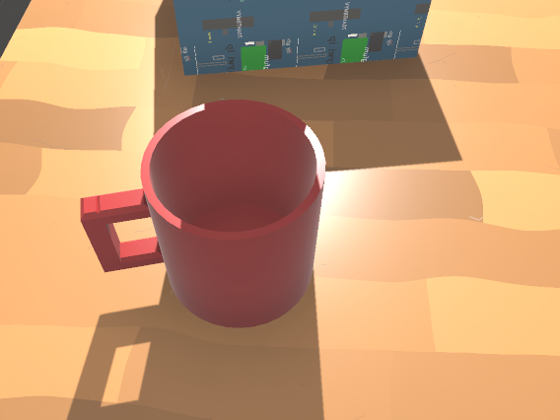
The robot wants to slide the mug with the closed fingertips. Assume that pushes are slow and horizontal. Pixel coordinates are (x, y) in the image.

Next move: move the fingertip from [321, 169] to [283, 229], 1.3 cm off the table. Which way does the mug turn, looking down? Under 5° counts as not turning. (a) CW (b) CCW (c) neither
a
